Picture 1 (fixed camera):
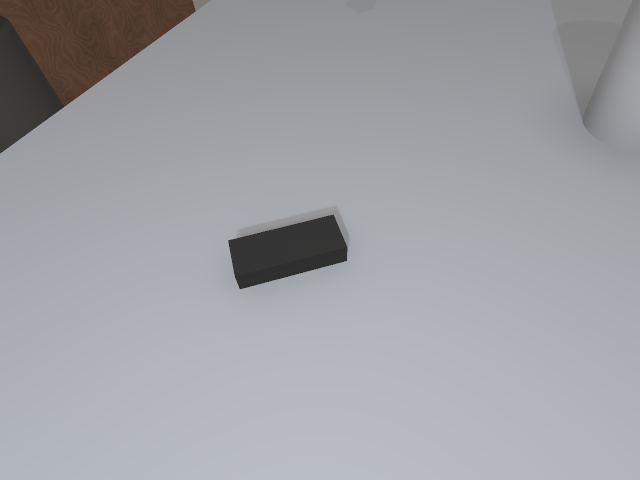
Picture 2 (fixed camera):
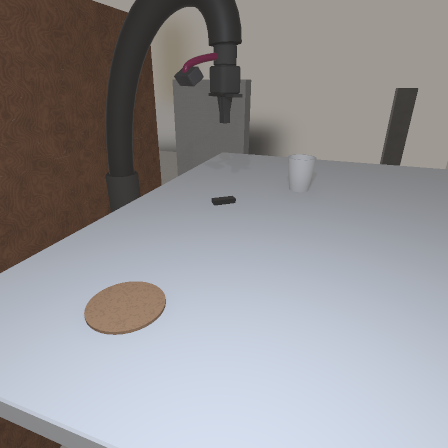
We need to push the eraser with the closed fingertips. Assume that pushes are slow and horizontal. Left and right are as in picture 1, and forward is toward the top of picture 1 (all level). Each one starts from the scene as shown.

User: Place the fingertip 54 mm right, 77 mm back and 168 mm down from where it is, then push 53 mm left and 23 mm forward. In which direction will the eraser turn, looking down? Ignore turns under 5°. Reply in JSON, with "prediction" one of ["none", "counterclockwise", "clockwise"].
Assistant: {"prediction": "counterclockwise"}

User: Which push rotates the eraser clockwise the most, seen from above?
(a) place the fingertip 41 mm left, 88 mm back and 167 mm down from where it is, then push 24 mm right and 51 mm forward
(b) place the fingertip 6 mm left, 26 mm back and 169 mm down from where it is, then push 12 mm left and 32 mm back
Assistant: (a)

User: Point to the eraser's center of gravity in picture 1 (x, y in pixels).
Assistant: [288, 250]

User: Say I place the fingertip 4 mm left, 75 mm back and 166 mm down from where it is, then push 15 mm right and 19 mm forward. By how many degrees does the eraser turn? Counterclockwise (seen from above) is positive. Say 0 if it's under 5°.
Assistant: 18

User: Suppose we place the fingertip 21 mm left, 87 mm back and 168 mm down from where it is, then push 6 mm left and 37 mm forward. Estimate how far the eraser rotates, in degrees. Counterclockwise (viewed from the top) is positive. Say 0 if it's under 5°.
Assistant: -45
